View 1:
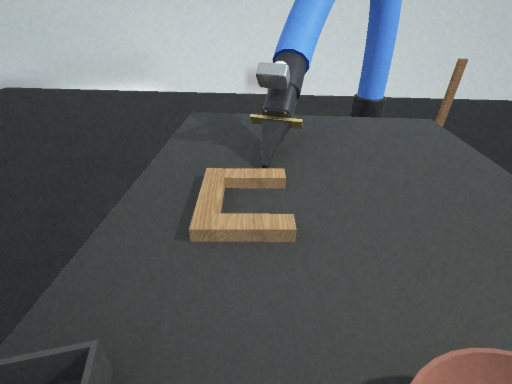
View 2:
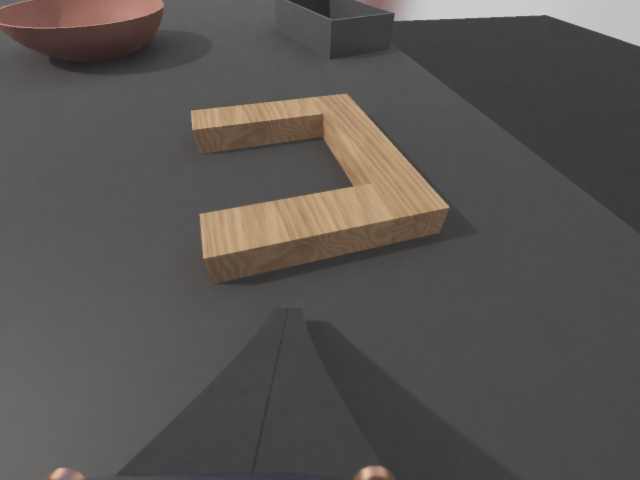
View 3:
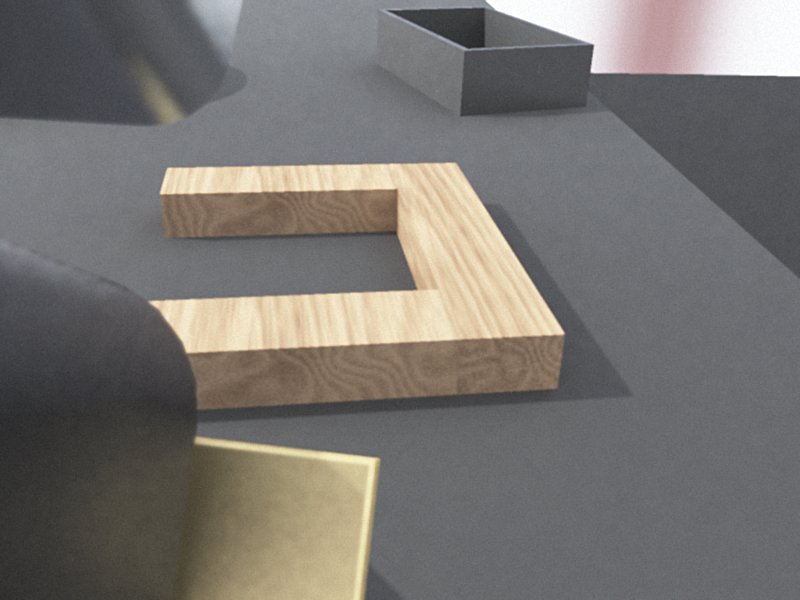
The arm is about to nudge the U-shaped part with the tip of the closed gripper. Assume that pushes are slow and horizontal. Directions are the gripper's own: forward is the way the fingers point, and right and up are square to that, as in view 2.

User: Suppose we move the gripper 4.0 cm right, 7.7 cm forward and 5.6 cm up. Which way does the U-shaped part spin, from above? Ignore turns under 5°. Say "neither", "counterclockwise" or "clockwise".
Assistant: counterclockwise

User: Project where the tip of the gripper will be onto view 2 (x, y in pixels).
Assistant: [362, 181]

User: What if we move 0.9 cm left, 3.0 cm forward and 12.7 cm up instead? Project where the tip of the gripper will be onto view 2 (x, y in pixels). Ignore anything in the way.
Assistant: [271, 13]

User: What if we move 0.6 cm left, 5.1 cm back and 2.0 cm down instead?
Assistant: [249, 472]

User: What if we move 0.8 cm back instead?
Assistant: [286, 328]

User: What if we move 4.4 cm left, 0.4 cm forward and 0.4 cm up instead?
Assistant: [182, 306]
